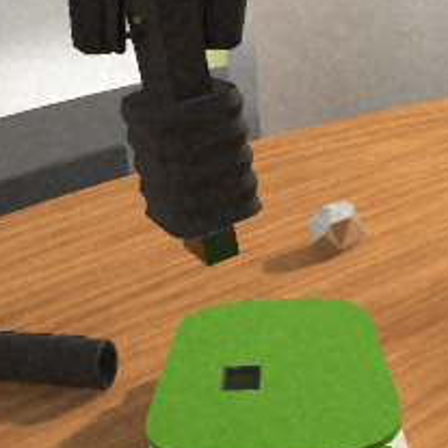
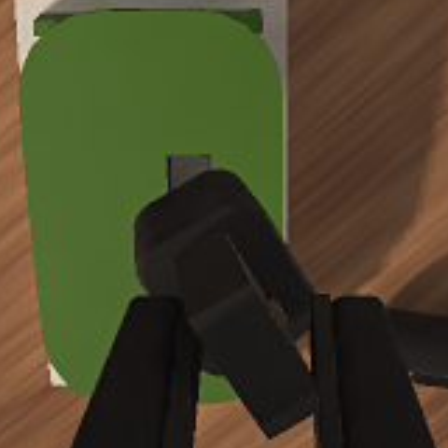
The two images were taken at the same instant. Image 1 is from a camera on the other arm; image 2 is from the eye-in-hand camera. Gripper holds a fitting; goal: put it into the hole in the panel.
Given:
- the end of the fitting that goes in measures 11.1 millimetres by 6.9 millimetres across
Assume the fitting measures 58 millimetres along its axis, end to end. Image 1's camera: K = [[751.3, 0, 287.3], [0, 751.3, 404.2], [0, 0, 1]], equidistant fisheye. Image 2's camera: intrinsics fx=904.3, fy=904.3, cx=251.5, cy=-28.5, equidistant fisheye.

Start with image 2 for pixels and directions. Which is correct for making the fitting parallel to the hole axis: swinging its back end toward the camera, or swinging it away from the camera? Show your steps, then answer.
If it were straight, the fitting would be seen about 26° from end-on
It's seen about 14° from end-on
Its back end leans 26 - 14 = 12° toward the camera, so its leading end points away from the camera
Final answer: Away
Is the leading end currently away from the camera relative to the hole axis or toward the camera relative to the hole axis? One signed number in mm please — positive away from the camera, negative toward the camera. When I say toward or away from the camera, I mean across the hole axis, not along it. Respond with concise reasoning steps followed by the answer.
Image 2: leading end at (207, 235), hole at (189, 185)
Image 1: leading end at (211, 251), hole at (240, 377)
Let g be the gap along the axis, d the offset away from image 2's camera, and s the offset to the right in image 2
s ≈ 3.3 mm
In image 2 it looks 8.0 mm out along the axis: 0.38 g + 0.92 d - 0.02 s = 8.0
In image 1 it looks 25.2 mm out along the axis: 0.91 g + 0.4 d + 0.05 s = 25.2
Solving: g = 28.9 mm, d = -3.2 mm
Final answer: -3.2
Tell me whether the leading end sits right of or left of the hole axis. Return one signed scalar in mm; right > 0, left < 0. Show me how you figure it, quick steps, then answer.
Leading end at (207, 235), hole at (189, 185)
Gap along the axis ≈ 28.9 mm
Pushed straight in, it lands at (207, 170)
Its miss has a component of 17.4 px right
Scale that way ≈ 5.25 px/mm
Offset = 17.4 / 5.25 = 3.3 mm
Final answer: 3.3
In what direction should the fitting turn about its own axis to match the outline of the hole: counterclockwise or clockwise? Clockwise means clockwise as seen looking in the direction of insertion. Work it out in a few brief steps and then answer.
Across its leading end, its midline runs from (189, 246) to (224, 225)
Matched to the hole, that would run from (186, 236) to (227, 234)
So it's rolled about 29° counterclockwise
Final answer: Clockwise
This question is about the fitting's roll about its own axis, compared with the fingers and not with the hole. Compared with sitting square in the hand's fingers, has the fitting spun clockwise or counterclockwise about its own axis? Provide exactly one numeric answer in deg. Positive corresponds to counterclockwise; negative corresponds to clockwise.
30
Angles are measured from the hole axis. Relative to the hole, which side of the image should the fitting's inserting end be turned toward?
Right
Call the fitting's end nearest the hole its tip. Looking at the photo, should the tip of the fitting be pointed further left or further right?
It should be pointed further right.
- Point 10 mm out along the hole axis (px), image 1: (237, 334)
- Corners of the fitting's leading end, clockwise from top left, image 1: (186, 248), (215, 237), (238, 254), (208, 266)
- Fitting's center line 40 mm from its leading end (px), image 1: (169, 54)
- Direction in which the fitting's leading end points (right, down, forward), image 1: [0.14, 0.77, 0.63]
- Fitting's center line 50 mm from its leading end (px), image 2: (248, 337)
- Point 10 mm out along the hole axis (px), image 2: (188, 206)
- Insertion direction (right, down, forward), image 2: [-0.04, -0.16, 0.99]
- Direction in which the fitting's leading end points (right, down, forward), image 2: [-0.14, 0.07, 0.99]
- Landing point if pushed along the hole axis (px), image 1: (223, 384)
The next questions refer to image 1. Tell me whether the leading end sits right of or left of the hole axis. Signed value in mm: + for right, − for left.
-3.8
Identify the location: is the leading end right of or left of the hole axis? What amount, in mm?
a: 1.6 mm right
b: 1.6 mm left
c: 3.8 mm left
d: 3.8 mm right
c
